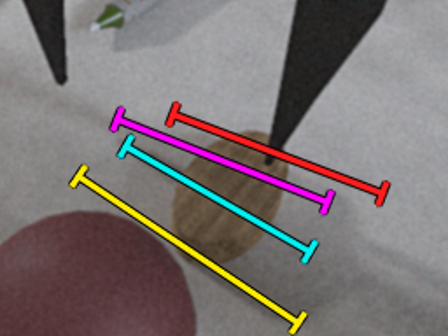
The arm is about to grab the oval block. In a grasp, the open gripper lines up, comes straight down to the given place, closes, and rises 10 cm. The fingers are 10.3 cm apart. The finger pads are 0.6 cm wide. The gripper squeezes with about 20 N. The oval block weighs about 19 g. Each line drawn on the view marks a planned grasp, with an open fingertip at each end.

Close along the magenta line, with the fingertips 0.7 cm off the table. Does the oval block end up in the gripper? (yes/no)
yes
